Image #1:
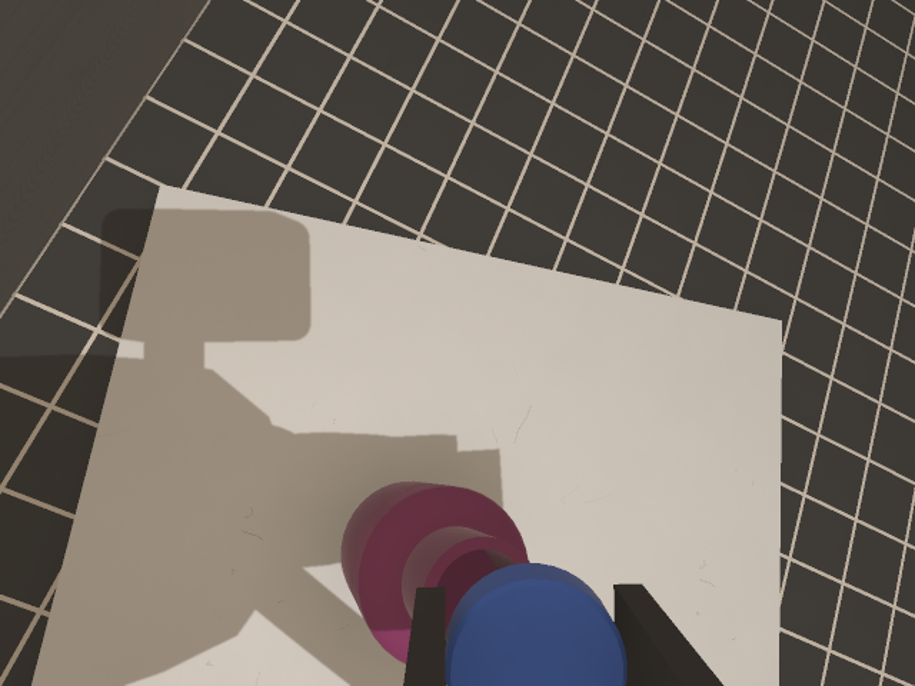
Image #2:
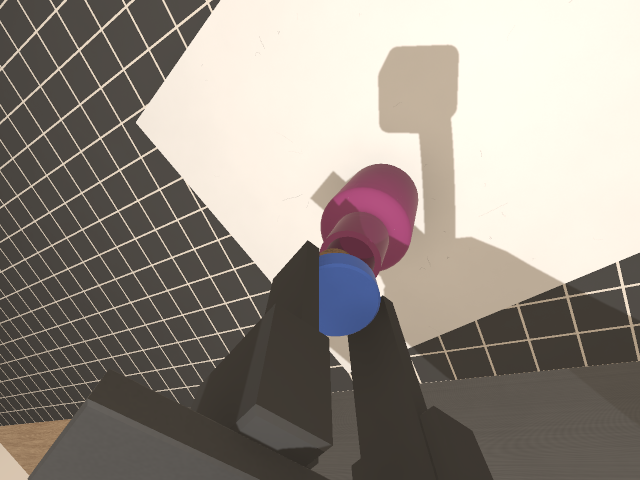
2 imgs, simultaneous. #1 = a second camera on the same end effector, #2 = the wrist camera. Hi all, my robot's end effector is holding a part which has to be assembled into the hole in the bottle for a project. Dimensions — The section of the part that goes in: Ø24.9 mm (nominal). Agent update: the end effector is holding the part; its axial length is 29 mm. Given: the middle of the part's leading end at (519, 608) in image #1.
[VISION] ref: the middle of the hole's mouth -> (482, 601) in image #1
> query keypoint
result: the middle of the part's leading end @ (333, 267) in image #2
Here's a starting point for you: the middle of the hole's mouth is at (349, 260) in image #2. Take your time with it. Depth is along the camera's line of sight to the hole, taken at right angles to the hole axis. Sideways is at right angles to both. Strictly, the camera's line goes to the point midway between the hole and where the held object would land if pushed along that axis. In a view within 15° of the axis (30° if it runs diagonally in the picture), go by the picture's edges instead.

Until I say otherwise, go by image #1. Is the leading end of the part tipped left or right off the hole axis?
right
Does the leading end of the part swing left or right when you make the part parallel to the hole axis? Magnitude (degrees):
13.8° left
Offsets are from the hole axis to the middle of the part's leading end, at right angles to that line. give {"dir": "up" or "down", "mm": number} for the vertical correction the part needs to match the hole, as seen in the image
{"dir": "down", "mm": 1}
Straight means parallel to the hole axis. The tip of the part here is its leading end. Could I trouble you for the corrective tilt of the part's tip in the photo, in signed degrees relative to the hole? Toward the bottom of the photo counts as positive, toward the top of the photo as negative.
+11.1°
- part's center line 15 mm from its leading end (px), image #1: (528, 638)
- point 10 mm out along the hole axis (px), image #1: (495, 610)
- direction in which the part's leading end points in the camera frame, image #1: [-0.01, 0.00, 1.00]
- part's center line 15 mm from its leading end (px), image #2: (335, 284)
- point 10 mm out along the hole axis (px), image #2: (344, 269)
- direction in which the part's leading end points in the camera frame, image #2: [0.00, -0.43, 0.91]
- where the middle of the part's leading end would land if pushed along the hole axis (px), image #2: (341, 254)
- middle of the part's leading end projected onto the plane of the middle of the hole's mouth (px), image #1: (500, 596)
